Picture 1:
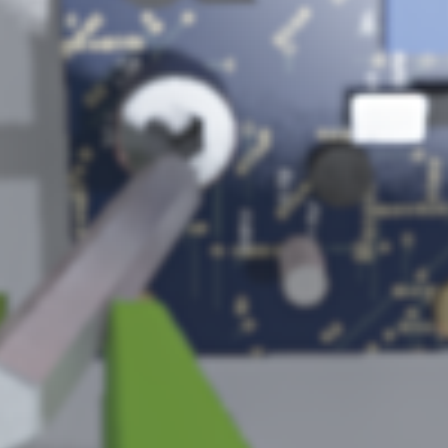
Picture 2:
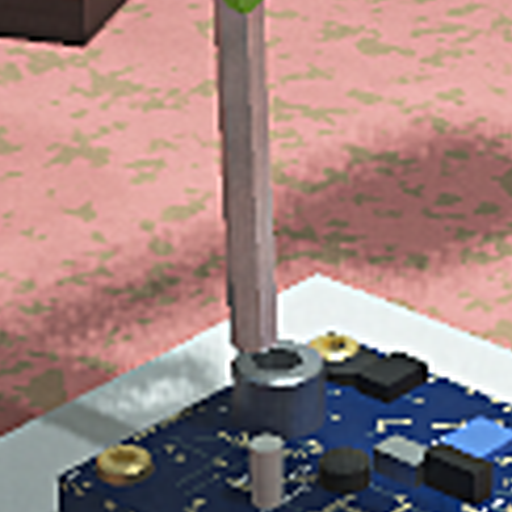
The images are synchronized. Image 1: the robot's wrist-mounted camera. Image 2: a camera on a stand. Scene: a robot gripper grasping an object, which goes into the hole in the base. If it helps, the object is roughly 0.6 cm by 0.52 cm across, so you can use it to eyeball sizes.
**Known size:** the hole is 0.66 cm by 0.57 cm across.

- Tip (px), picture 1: (172, 184)
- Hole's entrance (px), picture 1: (175, 135)
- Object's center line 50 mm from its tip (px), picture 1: (50, 339)
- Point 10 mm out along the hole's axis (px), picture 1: (176, 169)
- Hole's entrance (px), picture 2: (277, 360)
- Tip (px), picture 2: (254, 348)
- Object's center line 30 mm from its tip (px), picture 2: (243, 106)
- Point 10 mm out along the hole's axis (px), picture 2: (276, 287)
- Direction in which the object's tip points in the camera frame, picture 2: [-0.02, 0.95, 0.30]
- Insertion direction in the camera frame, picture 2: [-0.07, 0.87, 0.48]
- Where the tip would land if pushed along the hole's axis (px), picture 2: (254, 370)
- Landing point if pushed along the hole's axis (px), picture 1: (172, 173)
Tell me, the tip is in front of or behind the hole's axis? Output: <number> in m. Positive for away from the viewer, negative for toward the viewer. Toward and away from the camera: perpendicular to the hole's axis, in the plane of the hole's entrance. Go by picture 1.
0.0037
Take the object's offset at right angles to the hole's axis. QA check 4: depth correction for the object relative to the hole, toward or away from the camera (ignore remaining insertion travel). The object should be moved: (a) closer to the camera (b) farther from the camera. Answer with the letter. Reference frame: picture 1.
a
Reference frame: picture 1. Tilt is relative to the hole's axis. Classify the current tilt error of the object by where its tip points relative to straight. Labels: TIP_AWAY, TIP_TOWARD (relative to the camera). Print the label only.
TIP_AWAY
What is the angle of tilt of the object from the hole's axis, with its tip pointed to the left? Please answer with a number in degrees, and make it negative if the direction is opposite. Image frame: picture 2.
-1
